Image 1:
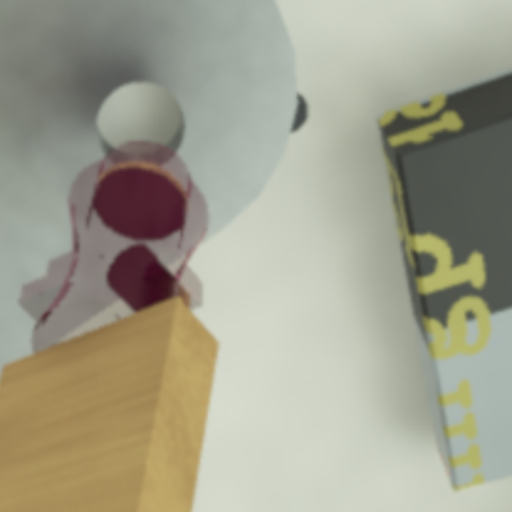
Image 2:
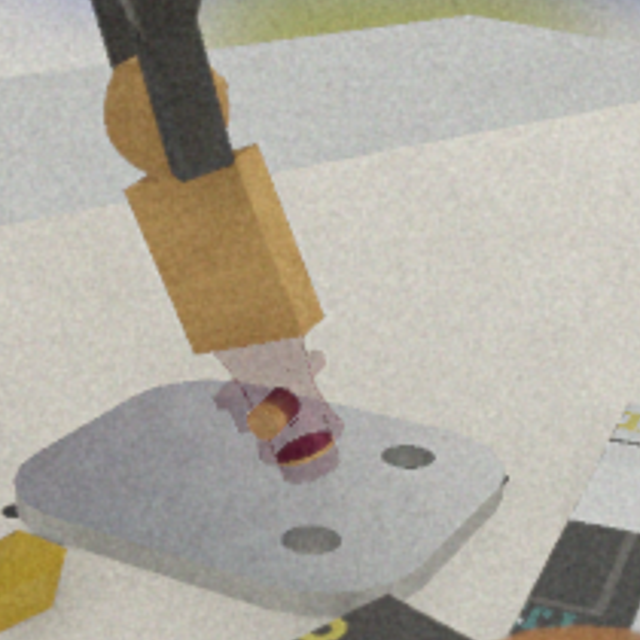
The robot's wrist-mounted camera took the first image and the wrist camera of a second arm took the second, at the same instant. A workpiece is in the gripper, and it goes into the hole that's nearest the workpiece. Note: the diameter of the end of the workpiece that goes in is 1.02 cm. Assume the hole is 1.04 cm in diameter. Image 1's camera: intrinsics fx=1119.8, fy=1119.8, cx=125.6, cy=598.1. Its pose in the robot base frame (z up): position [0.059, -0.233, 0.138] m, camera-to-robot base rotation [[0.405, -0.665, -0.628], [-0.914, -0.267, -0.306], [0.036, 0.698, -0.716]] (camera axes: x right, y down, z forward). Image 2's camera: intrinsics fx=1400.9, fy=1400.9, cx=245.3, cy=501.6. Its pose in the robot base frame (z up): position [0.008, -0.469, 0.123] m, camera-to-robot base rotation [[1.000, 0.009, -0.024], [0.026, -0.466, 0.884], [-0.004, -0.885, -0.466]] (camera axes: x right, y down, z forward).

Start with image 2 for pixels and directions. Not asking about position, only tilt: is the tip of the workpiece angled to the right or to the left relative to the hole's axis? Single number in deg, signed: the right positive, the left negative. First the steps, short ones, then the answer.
Tip at (312, 469)
50 mm back along its center line: (197, 188)
If it were straight, that would be at (318, 170)
The difference has a component of 121.6 px to the left
At about 6.6 px/mm, that's 121.6 / 6.6 = 18.4 mm
Its tail end leans asin(18.4 / 50) = 22° that way, so its tip points to the right
Answer: 22
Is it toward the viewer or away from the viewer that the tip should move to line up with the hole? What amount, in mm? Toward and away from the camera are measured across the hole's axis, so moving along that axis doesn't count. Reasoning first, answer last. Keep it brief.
Image 2: tip at (312, 469), hole at (311, 539)
Image 1: tip at (146, 177), hole at (140, 128)
Let g be the gap along the axis, d the offset away from image 2's camera, and s the offset to the right in image 2
s ≈ 0.0 mm
In image 2 it looks 11.8 mm out along the axis: 0.87 g + 0.49 d = 11.8
In image 1 it looks 0.0 mm across the axis (right is positive): -0.84 d + 0.54 s = 0.0
Solving: g = 13.6 mm, d = 0.0 mm
Answer: 0.0 mm
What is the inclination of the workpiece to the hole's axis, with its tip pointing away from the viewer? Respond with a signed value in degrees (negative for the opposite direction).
-3
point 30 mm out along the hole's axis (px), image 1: (154, 249)
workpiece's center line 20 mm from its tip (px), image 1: (115, 318)
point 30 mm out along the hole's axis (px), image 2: (314, 377)
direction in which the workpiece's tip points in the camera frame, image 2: [0.37, 0.85, 0.38]
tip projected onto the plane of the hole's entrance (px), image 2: (311, 539)
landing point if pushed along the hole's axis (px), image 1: (140, 128)
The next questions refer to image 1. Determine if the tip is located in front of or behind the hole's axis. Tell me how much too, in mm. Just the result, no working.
0.0 mm
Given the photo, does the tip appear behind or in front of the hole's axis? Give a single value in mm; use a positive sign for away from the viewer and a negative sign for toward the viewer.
0.0
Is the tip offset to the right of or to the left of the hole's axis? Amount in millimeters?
0.0 mm
